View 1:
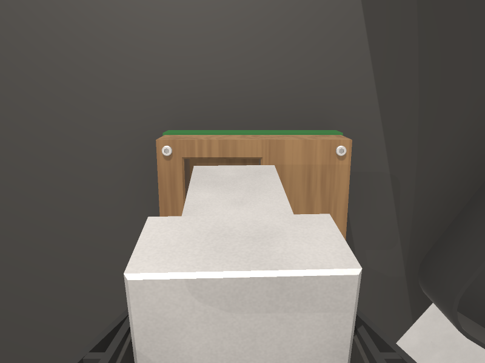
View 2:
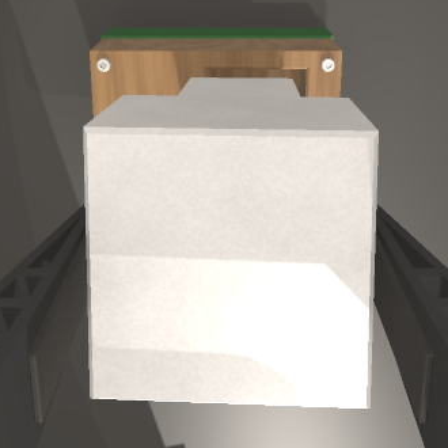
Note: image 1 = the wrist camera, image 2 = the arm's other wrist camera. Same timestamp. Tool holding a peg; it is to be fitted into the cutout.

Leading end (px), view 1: (234, 202)
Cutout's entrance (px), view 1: (222, 196)
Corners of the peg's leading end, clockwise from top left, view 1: (193, 165), (274, 165), (272, 236), (196, 237)
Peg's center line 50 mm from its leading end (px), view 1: (237, 255)
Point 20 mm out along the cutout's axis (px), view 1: (220, 207)
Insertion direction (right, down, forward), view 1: [0.00, -0.23, 0.97]
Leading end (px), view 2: (241, 127)
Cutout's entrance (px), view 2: (256, 116)
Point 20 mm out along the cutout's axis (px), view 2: (259, 136)
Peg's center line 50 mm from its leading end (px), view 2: (237, 173)
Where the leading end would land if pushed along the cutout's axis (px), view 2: (240, 116)
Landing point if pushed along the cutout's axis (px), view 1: (234, 196)
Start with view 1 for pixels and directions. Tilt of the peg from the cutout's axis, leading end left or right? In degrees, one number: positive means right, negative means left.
-3
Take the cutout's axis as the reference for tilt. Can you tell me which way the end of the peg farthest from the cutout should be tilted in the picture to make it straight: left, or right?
Left
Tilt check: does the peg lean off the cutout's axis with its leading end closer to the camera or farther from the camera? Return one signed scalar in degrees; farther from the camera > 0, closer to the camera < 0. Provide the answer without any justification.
-7
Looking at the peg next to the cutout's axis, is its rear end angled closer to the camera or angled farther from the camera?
Farther
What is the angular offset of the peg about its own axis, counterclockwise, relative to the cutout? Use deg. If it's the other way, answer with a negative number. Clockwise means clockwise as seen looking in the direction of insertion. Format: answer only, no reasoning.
0
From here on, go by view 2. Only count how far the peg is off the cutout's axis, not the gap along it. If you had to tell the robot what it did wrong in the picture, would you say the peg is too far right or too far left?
I'd say it's too far left.
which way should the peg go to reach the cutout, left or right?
right
